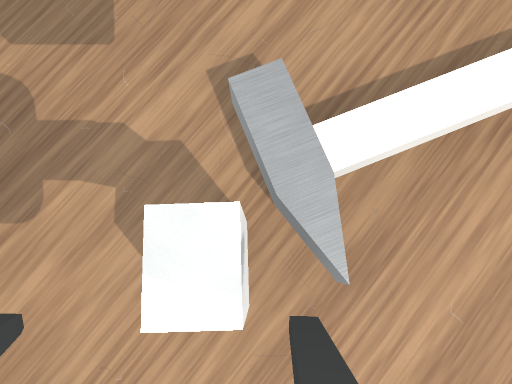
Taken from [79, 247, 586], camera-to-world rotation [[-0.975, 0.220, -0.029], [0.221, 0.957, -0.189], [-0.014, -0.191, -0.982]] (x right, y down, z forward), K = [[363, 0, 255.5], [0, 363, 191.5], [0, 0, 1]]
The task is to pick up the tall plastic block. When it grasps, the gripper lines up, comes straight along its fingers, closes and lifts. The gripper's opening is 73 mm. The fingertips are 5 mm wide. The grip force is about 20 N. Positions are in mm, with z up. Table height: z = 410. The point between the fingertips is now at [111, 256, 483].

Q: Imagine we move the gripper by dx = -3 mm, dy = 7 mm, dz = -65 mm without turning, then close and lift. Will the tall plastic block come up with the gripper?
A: No

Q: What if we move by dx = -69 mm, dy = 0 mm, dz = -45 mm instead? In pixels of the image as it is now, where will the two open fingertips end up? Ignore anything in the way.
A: [266, 263] and [449, 264]

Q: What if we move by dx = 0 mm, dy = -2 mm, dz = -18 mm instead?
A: [57, 305] and [283, 307]

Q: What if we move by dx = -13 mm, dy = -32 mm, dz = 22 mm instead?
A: [5, 181] and [319, 182]

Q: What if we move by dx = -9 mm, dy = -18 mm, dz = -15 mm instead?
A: [73, 250] and [298, 251]

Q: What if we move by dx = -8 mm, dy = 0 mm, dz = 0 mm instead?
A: [52, 314] and [318, 316]
